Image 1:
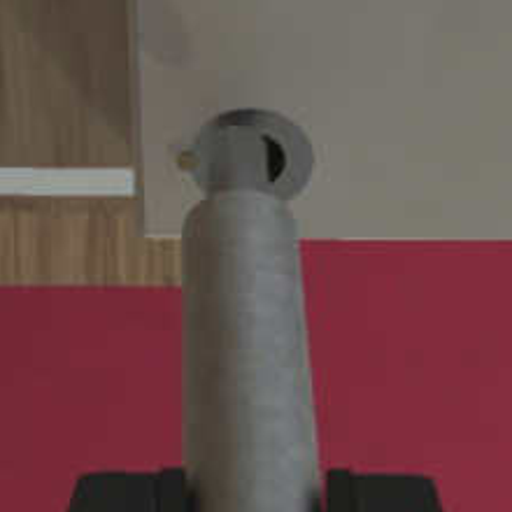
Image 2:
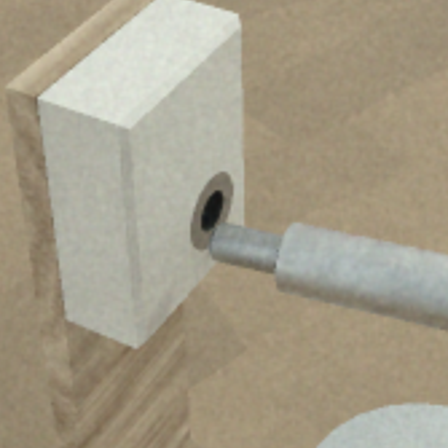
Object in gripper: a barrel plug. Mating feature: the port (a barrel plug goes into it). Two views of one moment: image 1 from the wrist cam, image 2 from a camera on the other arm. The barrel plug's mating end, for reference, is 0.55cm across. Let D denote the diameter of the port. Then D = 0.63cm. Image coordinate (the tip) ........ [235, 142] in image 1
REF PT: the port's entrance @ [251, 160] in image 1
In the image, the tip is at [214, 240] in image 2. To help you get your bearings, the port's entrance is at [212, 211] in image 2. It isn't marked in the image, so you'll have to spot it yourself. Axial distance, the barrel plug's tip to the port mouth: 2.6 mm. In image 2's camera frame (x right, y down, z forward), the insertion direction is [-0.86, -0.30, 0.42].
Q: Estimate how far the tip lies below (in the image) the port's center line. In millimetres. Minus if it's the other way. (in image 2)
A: +3.7
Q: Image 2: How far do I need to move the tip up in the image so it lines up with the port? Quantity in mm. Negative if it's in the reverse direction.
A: +3.7
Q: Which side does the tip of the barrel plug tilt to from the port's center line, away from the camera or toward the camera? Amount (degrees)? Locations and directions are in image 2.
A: Toward, 3°
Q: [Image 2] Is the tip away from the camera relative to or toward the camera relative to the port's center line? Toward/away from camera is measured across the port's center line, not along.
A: Toward
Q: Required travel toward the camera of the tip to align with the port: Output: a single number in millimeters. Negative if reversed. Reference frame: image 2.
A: -1.8
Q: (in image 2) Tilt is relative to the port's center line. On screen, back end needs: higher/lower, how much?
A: Lower, 7°
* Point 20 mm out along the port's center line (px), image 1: [249, 307]
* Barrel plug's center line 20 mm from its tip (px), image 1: [243, 314]
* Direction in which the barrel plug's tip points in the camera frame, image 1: [-0.04, -0.57, 0.82]
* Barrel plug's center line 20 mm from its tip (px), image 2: [352, 271]
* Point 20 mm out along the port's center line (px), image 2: [340, 256]
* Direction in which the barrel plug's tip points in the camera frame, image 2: [-0.91, -0.19, 0.36]
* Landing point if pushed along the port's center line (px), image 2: [197, 234]
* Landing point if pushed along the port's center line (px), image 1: [235, 125]
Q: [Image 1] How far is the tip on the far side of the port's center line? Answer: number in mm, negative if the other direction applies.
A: -3.9
